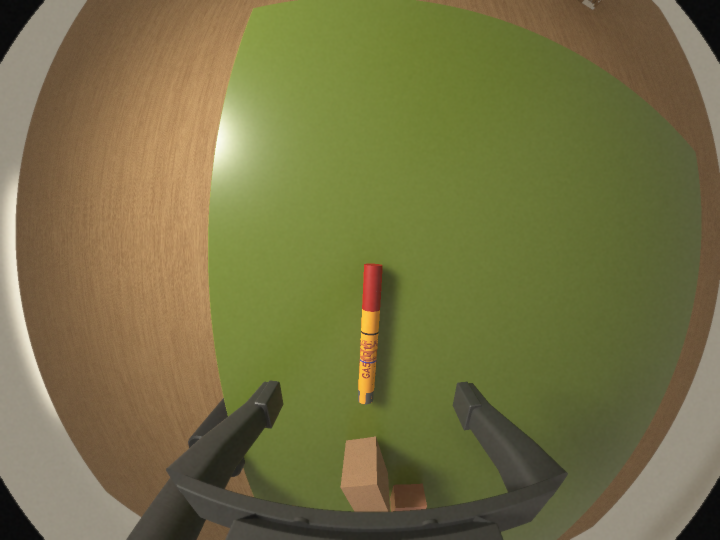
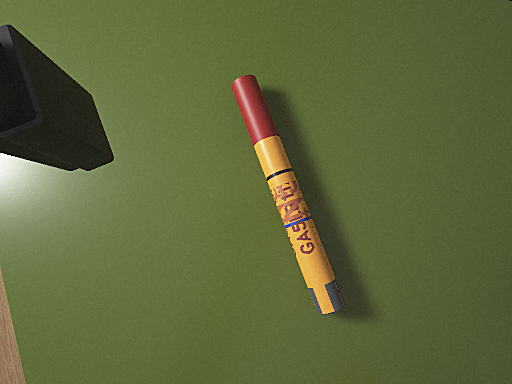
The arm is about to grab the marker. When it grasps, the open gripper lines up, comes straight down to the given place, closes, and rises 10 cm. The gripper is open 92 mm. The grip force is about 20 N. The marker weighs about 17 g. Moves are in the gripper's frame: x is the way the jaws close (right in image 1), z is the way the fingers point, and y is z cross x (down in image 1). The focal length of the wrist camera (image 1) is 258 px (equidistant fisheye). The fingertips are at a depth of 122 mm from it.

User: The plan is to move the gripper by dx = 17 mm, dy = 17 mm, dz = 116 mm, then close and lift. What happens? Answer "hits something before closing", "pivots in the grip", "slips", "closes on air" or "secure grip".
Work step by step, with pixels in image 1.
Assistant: Open fingertips: [337, 339] and [433, 339]
Their height above the table: 3 mm
Way in: clear.
The fingers overlap it by 13 mm from their tips.
Width at the pads: 16 mm
Once gripped, the pads press on it head-on.
Weight: about 17 g
Center of mass: [369, 339], 3 mm horizontally from the middle of where it's gripped
The pads can hold that.
Answer: secure grip
